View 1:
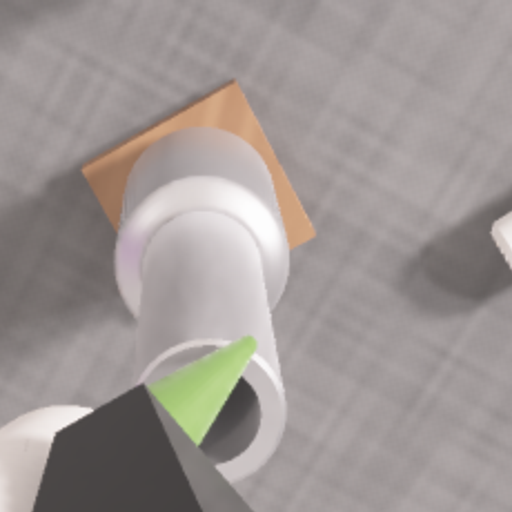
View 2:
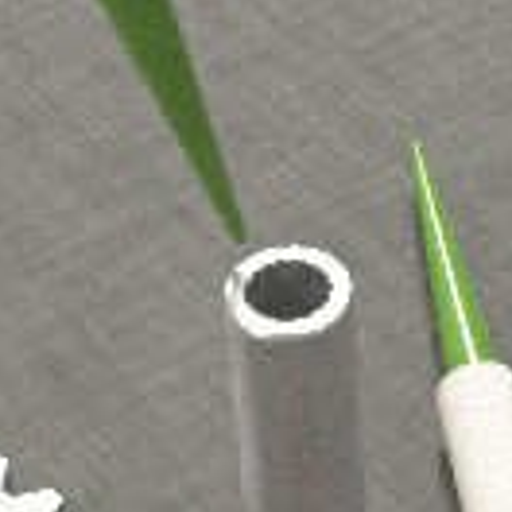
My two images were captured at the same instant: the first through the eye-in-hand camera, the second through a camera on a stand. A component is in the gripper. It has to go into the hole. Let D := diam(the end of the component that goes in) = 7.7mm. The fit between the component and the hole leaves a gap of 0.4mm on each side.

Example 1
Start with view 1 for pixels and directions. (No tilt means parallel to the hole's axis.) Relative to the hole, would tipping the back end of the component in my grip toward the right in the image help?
Yes
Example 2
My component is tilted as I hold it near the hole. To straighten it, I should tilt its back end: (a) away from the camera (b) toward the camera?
a
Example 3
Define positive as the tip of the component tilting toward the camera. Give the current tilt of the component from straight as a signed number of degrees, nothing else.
-7
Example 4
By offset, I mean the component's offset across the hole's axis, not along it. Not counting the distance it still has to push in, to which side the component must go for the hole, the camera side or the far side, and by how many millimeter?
To the far side, 6.1 mm.
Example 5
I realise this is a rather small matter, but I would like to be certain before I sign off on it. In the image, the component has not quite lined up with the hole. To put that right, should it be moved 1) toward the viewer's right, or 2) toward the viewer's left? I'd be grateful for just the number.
2
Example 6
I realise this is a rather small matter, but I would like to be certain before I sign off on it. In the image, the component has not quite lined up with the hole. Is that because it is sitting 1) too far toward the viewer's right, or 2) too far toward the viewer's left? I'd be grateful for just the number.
1
